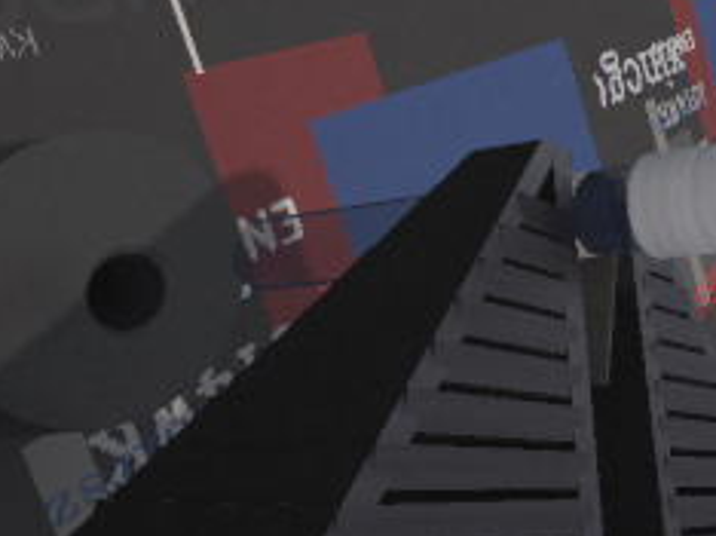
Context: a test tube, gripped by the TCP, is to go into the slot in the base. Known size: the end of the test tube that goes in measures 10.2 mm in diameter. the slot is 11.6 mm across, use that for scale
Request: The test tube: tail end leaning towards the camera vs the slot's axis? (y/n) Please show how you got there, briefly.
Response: Tip at [261, 254]
50 mm back along its center line: [545, 219]
If it were straight, that would be at [555, 201]
The difference has a component of 12.2 px towards the camera
At about 4.66 px/mm, that's 12.2 / 4.66 = 2.6 mm
Its tail end leans asin(2.6 / 50) = 3° that way, so its tip points away from the camera
So: Yes
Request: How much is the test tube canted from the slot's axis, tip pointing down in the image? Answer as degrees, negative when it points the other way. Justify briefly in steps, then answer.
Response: Tip at [261, 254]
50 mm back along its center line: [545, 219]
If it were straight, that would be at [555, 201]
The difference has a component of 16.2 px down in the image
At about 8.12 px/mm, that's 16.2 / 8.12 = 2.0 mm
Its tail end leans asin(2.0 / 50) = 2° that way, so its tip points up in the image
So: -2
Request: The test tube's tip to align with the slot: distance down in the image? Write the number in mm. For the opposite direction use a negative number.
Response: 1.8
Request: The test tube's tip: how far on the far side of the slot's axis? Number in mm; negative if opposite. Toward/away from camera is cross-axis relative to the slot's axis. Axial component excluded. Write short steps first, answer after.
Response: Tip at [261, 254], slot at [132, 290]
Gap along the axis ≈ 22.9 mm
Pushed straight in, it lands at [150, 275]
Its miss has a component of 18.9 px away from the camera
Scale that way ≈ 6.69 px/mm
Offset = 18.9 / 6.69 = 2.8 mm
So: 2.8
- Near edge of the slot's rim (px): [92, 297]
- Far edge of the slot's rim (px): [169, 283]
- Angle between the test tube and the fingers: 90°
